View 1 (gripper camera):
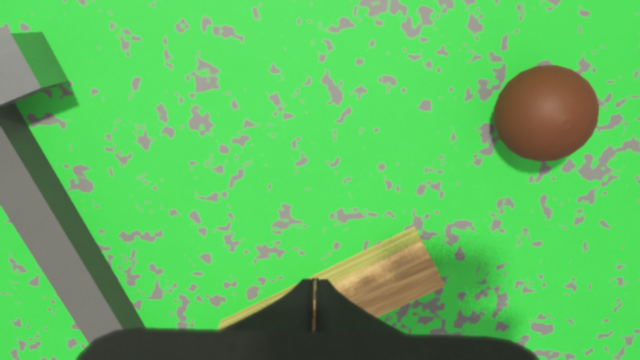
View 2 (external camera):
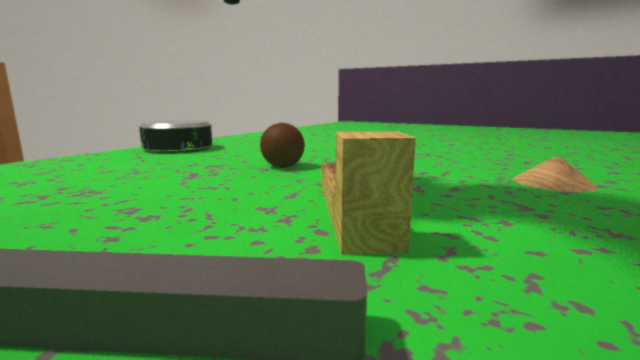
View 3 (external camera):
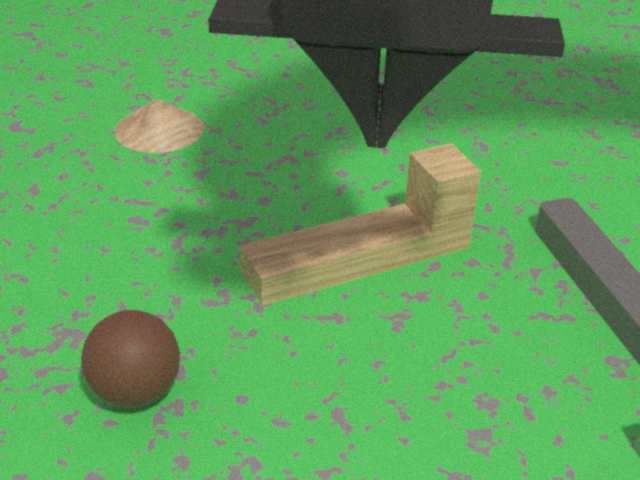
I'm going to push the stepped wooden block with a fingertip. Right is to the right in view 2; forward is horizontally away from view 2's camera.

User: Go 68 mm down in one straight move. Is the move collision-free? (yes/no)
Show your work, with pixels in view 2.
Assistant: Path of the gripper's tip: [231, 3] to [237, 117]
Height above the table: 121 mm to 53 mm
Nothing is in the way.
Answer: yes
